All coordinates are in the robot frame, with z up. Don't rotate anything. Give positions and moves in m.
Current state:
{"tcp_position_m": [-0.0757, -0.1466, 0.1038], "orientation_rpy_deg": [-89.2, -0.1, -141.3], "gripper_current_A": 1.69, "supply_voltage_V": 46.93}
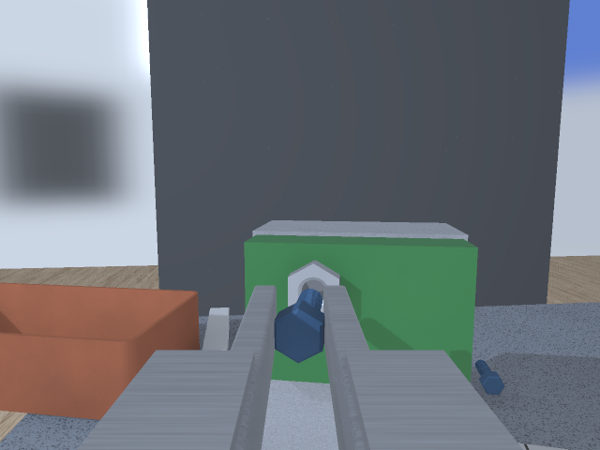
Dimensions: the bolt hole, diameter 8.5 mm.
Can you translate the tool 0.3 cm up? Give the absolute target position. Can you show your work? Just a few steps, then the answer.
Now at [-0.0757, -0.1466, 0.1038]
Move by [0.0000, 0.0000, 0.0030]
x: -0.0757 + 0.0000 = -0.0757
y: -0.1466 + 0.0000 = -0.1466
z: 0.1038 + 0.0030 = 0.1068
Final answer: [-0.0757, -0.1466, 0.1068]
